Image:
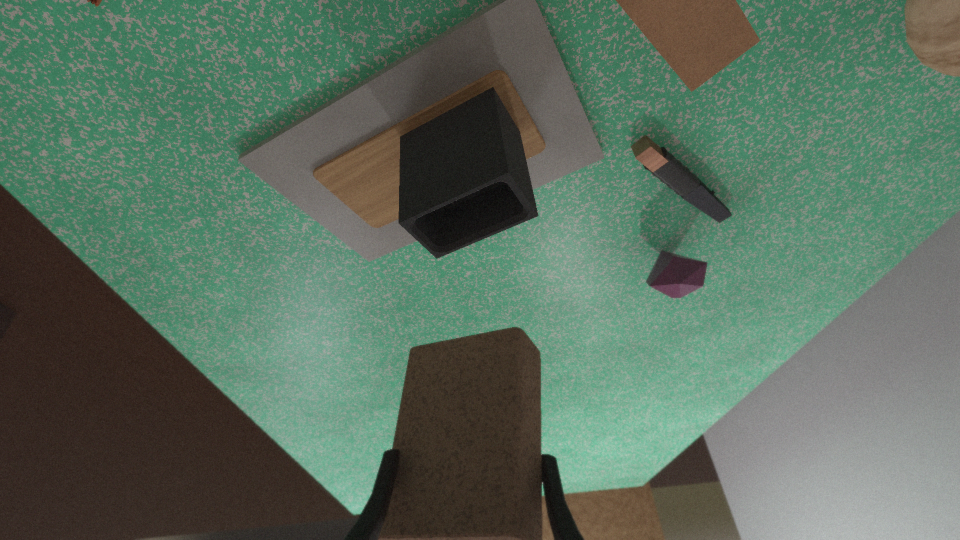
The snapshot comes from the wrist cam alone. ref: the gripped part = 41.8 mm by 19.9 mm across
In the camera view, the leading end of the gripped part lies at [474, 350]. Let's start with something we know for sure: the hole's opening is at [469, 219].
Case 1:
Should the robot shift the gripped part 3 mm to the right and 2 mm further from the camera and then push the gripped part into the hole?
Not yet. Swing the gripped part's back end 9 degrees to the right and 2 degrees further from the camera, pivoting on its leading end. Turn it 2 degrees anticlockwise, as seen from its back end. Then make that move, and push it straight in.

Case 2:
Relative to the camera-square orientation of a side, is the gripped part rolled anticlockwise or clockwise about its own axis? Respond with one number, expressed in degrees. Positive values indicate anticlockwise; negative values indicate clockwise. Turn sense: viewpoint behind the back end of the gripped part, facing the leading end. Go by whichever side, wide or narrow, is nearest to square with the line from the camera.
29

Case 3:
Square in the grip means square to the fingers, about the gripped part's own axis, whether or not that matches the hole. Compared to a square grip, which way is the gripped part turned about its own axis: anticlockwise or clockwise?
Anticlockwise
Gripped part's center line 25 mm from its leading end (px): [468, 423]
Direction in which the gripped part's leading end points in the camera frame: [0.07, -0.78, 0.63]
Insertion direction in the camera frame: [-0.09, -0.79, 0.60]
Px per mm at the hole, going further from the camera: 1.6
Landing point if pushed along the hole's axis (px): [462, 216]
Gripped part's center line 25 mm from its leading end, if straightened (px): [481, 423]
